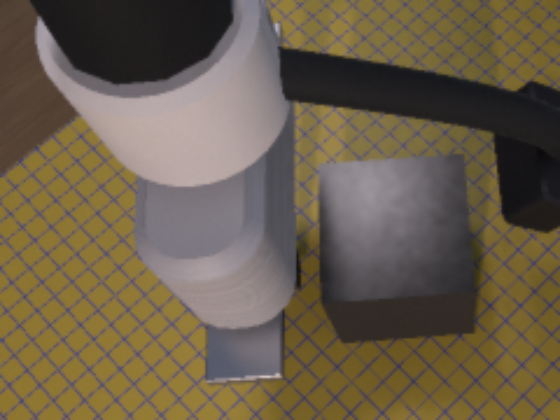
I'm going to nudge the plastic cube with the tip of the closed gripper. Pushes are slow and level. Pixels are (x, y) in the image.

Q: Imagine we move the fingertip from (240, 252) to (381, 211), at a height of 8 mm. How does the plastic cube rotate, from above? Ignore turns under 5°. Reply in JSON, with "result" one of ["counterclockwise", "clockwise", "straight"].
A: {"result": "clockwise"}

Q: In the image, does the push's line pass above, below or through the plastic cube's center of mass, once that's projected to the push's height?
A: Above it

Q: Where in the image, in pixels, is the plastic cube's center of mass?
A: (400, 252)
